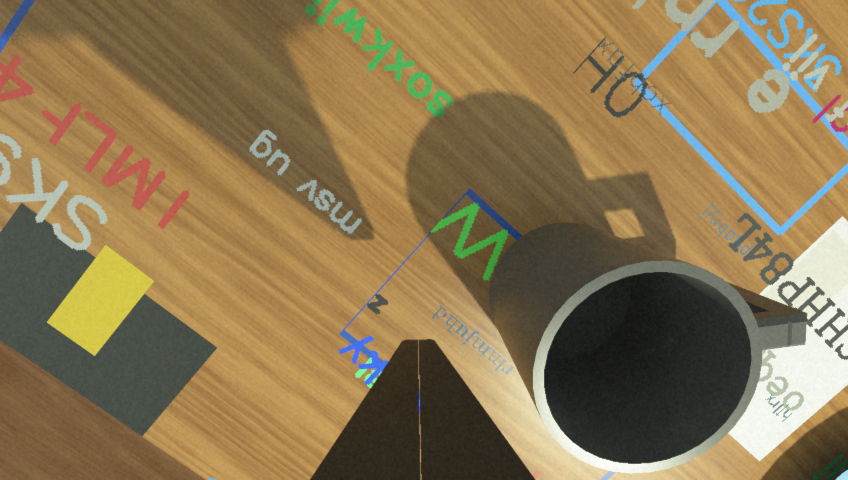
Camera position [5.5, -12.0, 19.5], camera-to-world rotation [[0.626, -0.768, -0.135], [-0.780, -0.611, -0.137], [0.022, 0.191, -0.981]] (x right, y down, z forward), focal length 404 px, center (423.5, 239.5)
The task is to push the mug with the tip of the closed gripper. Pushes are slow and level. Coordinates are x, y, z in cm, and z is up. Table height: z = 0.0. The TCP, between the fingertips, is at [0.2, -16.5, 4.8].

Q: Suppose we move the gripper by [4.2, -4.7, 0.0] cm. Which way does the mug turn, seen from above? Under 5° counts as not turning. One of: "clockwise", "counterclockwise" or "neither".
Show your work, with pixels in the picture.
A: The push goes from [418, 343] to [580, 333].
In the picture, it goes mostly right.
The center of mass is at [602, 317]. Projected to the push's height, it's at [620, 331].
The push's line passes through the center of mass.
Pushing right, through the center of mass, slides it with almost no turn.
Answer: neither

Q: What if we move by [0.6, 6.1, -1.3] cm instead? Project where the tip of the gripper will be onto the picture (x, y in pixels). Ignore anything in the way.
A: [308, 229]
